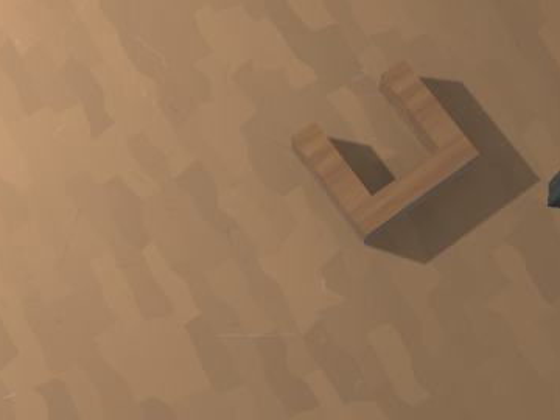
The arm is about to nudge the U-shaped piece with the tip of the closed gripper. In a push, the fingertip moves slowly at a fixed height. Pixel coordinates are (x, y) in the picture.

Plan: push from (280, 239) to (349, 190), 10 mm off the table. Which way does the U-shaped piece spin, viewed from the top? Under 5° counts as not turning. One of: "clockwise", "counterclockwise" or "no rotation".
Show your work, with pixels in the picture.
In the picture, it goes mostly right.
The center of mass is at (390, 160).
The push's line passes through the center of mass.
Pushing right, through the center of mass, slides it with almost no turn.
Answer: no rotation
